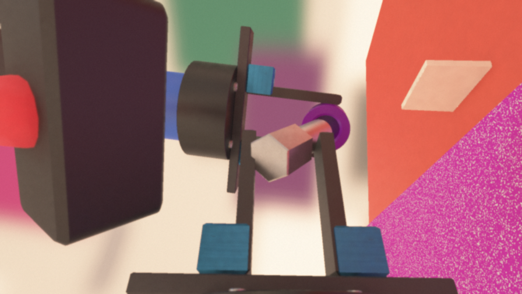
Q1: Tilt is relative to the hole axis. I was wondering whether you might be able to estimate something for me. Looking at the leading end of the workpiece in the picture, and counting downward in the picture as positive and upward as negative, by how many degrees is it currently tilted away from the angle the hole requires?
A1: -3°
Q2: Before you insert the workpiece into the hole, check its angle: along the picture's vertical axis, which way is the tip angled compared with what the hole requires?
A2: Up
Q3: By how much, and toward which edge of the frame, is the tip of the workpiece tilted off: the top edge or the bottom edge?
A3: 3° toward the top edge
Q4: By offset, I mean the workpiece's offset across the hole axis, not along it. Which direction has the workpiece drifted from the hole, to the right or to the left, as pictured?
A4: It has drifted to the left.
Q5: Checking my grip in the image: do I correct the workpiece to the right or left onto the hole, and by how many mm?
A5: Right, 2 mm
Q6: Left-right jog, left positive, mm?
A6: -2 mm
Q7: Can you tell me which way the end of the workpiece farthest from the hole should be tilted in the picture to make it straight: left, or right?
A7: Right
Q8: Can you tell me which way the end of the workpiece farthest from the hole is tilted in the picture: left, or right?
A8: Left
